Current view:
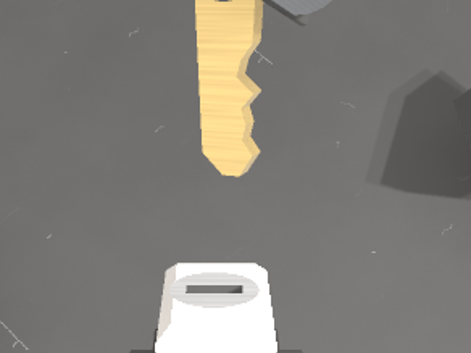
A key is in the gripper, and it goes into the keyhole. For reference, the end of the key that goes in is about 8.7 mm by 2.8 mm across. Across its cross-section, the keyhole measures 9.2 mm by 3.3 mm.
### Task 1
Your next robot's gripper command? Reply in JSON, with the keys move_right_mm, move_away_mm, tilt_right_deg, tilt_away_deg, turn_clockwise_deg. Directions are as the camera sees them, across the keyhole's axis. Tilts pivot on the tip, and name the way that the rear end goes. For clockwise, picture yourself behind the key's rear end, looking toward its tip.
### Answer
{"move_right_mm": -3.0, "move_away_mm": 7.2, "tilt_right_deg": 2, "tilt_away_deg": -1, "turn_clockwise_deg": -26}
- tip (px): (234, 173)
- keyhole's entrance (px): (214, 289)
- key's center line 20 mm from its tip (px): (230, 21)
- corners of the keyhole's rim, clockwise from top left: (186, 285), (242, 285), (243, 293), (185, 293)
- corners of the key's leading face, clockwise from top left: (222, 174), (230, 170), (247, 171), (239, 176)
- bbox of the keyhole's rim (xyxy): [185, 285, 243, 293]
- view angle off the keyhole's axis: 67 degrees
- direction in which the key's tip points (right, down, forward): [0.04, 0.87, 0.49]
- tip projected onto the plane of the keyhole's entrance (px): (233, 307)
